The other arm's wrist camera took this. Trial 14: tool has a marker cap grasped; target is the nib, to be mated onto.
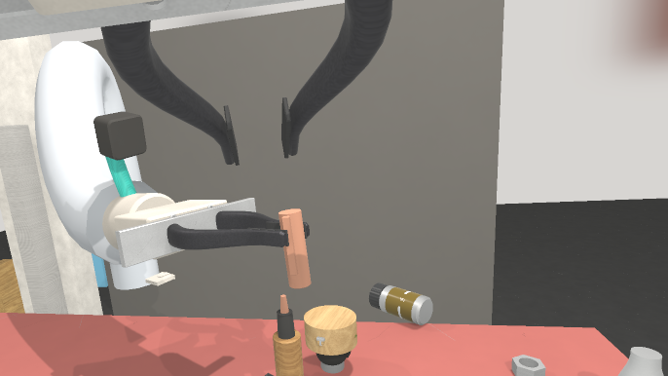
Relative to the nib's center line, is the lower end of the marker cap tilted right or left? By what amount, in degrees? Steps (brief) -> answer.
Lower end at x=300, y=284
30 mm back along its center line: x=293, y=236
If it were straight, that would be at x=296, y=236
The difference has a component of 3.3 px left
At about 1.7 px/mm, that's 3.3 / 1.7 = 1.9 mm
Its rear end leans asin(1.9 / 30) = 4° that way, so its lower end points right
Answer: Right, 4 degrees
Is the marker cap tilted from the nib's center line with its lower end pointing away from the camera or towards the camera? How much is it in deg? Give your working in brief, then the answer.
Lower end at x=300, y=284
30 mm back along its center line: x=293, y=236
If it were straight, that would be at x=296, y=236
The difference has a component of 0.3 px away from the camera
At about 0.47 px/mm, that's 0.3 / 0.47 = 0.6 mm
Its rear end leans asin(0.6 / 30) = 1° that way, so its lower end points towards the camera
Answer: Towards, 1 degree
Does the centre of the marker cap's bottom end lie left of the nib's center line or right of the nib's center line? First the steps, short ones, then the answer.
Lower end at x=300, y=284, nib at x=283, y=295
Gap along the axis ≈ 0.7 mm
Pushed straight on, it lands at x=300, y=285
Its miss has a component of 17.7 px right
Scale that way ≈ 1.7 px/mm
Offset = 17.7 / 1.7 = 10.4 mm
Answer: Right
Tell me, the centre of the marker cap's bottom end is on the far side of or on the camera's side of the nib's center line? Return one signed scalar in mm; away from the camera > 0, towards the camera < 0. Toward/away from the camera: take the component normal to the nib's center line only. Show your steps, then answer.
Lower end at x=300, y=284, nib at x=283, y=295
Gap along the axis ≈ 0.7 mm
Pushed straight on, it lands at x=300, y=285
Its miss has a component of 9.0 px away from the camera
Scale that way ≈ 0.69 px/mm
Offset = 9.0 / 0.69 = 13.0 mm
Answer: 13.0
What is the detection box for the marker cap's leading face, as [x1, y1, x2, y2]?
[289, 280, 311, 288]
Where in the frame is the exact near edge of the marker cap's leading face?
x=300, y=288
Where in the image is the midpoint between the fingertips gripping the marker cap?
x=297, y=234
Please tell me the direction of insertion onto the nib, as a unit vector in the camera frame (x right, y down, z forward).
[0.08, 0.97, 0.22]
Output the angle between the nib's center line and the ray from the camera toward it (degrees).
66 degrees
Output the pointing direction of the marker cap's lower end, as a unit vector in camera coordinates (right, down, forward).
[0.15, 0.97, 0.20]
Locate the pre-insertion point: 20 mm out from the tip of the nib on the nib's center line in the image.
x=280, y=262
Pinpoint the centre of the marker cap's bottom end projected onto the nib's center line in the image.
x=283, y=294
